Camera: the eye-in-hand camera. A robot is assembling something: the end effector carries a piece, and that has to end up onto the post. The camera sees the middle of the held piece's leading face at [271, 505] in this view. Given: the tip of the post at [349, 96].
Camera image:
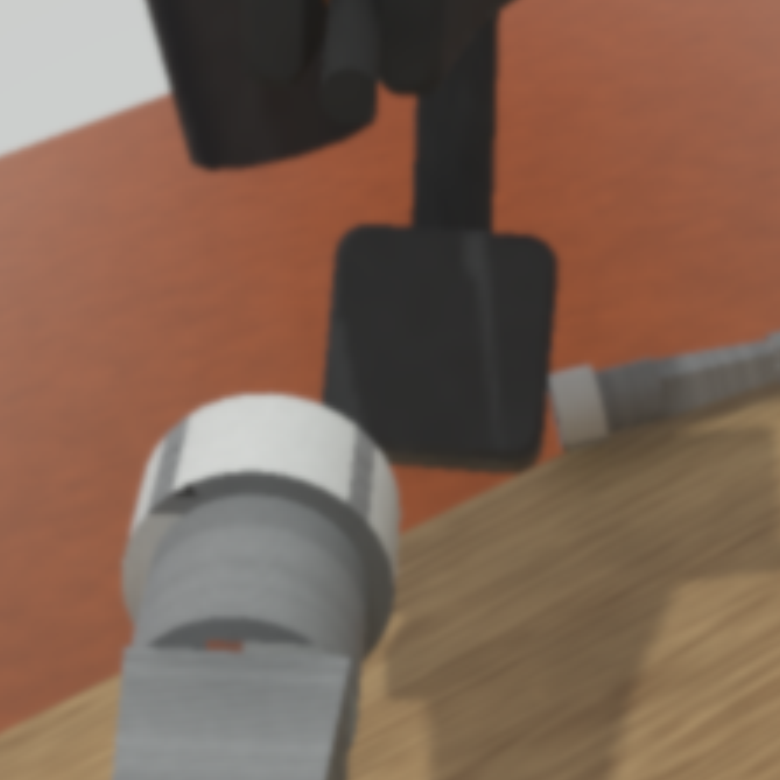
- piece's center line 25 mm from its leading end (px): [234, 740]
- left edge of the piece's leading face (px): [142, 492]
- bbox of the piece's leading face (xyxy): [143, 392, 399, 611]
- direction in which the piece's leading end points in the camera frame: [0.05, -0.58, 0.81]
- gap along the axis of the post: 74.9 mm

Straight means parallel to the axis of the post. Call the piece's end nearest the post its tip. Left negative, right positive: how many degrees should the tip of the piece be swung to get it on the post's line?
-2°

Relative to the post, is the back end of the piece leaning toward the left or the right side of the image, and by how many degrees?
Toward the left side, 2 degrees

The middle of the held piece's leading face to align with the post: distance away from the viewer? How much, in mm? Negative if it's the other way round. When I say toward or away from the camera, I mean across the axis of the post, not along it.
0.5
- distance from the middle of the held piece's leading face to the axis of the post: 3.4 mm
